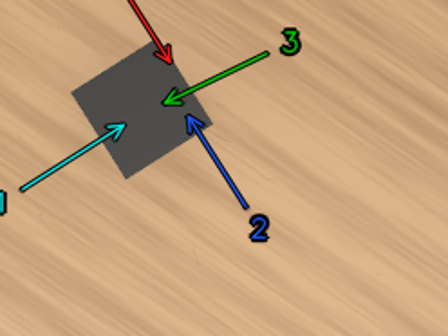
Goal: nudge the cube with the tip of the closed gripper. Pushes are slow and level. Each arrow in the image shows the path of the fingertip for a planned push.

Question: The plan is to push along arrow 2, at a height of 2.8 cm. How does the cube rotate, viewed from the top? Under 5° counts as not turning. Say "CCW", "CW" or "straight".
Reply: CCW
